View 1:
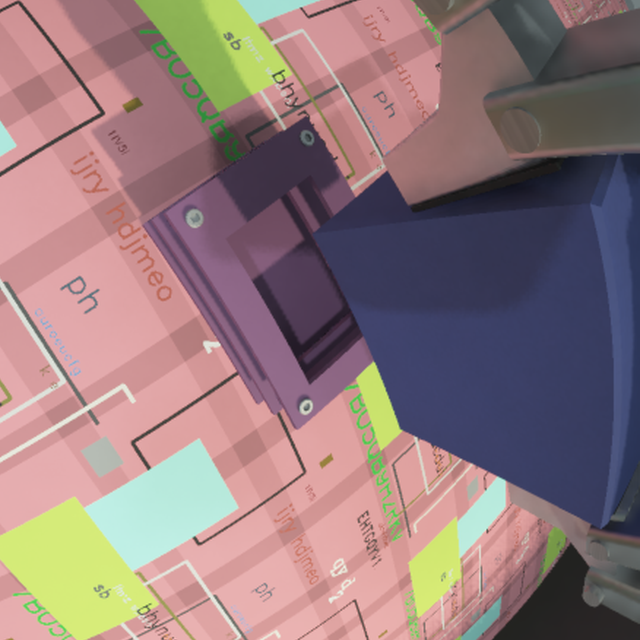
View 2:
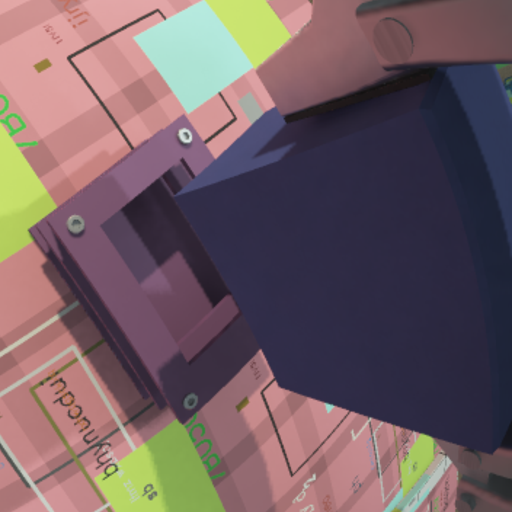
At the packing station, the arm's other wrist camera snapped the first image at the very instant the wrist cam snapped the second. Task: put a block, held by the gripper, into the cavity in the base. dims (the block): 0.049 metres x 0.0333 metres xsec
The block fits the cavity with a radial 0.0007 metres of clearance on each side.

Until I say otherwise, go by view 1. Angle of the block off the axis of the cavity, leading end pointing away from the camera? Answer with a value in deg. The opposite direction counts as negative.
0
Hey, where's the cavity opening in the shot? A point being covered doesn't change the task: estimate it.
(314,280)
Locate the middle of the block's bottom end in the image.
(409,293)
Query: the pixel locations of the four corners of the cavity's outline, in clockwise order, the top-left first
(225,238), (310,174), (383,316), (309,385)
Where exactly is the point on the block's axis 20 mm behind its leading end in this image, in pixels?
(480,299)
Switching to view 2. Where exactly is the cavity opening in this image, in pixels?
(190,261)
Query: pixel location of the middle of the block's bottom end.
(279,248)
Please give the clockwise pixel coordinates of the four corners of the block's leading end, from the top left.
(176,198), (263,118), (350,287), (277,380)
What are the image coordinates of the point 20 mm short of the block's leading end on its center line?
(346,243)
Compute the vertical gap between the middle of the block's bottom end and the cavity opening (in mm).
39.7
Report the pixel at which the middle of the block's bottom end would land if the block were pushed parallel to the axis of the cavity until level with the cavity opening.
(190,255)
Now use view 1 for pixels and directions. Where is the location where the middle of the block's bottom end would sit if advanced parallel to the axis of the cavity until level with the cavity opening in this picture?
(314,286)
